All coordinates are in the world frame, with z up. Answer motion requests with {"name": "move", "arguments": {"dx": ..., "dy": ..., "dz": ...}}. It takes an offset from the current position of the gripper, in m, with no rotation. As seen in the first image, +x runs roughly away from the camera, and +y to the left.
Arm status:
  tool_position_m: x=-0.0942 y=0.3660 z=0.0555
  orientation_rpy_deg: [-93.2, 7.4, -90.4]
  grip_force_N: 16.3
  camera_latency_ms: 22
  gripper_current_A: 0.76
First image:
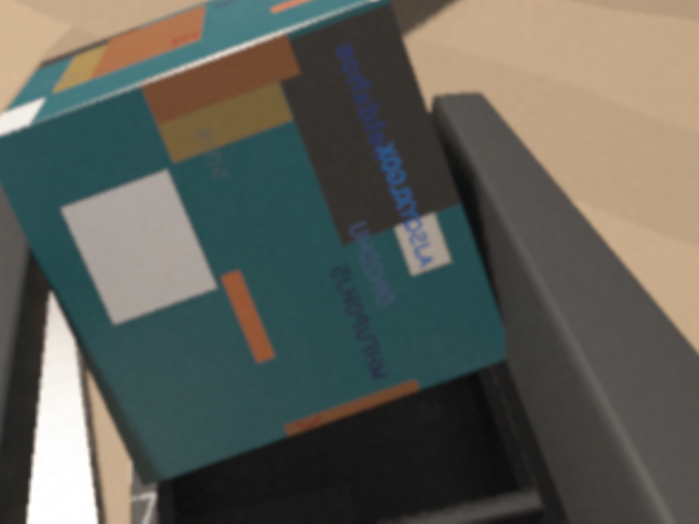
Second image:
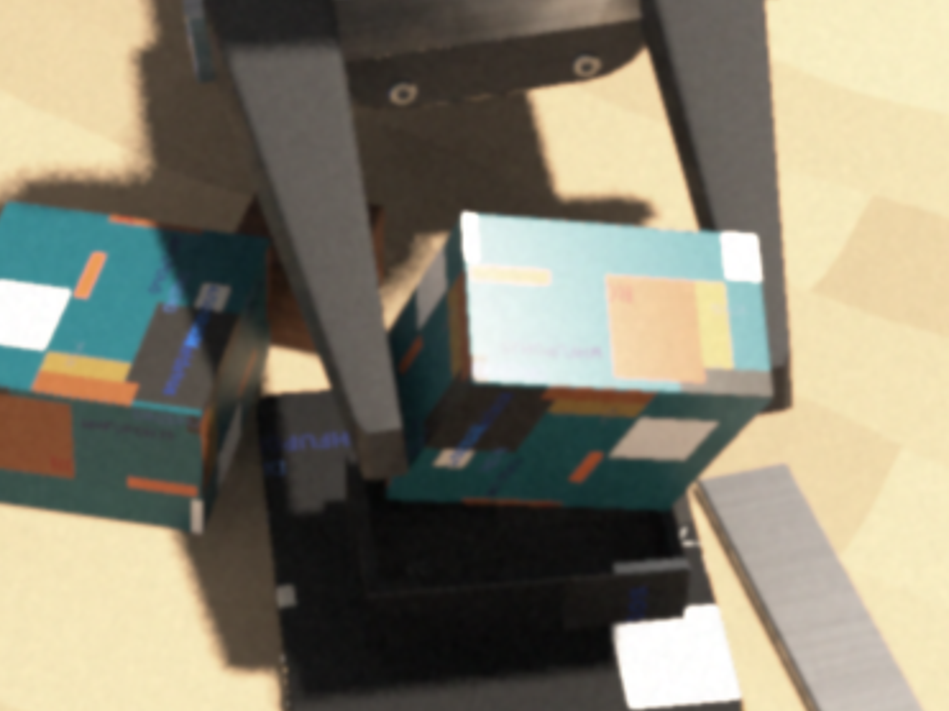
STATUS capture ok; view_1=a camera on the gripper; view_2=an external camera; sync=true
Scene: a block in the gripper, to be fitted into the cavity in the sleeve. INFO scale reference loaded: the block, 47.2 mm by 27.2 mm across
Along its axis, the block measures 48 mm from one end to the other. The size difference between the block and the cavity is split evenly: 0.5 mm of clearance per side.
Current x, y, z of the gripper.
x=-0.0942 y=0.3660 z=0.0555
